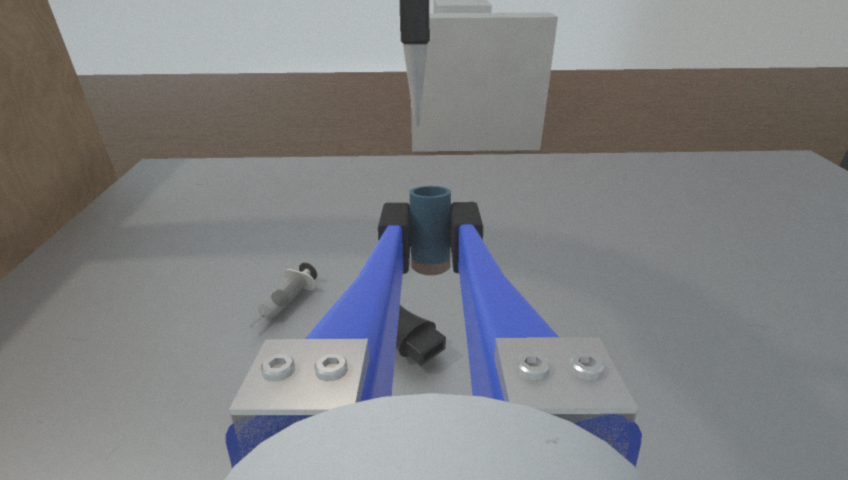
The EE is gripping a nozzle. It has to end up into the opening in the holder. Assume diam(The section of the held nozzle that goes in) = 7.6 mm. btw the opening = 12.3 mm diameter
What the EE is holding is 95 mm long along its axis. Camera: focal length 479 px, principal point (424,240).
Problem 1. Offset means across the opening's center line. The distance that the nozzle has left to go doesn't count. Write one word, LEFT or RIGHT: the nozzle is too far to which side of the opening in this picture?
LEFT
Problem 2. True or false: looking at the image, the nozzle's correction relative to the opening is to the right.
True
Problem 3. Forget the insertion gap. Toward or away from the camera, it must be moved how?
Away from the camera
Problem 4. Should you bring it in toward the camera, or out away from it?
Out away from it
